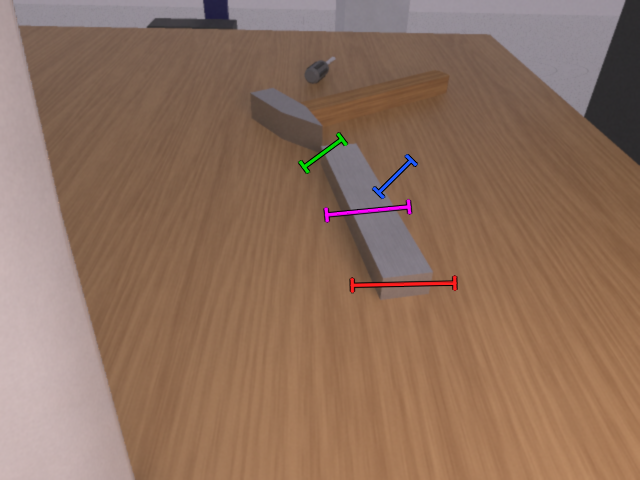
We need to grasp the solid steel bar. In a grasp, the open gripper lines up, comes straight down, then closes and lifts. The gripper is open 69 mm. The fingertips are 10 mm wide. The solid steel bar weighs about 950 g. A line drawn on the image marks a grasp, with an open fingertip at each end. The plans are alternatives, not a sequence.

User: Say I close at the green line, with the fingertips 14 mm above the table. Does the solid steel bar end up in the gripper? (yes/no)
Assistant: no

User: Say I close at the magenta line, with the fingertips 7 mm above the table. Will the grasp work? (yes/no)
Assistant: yes
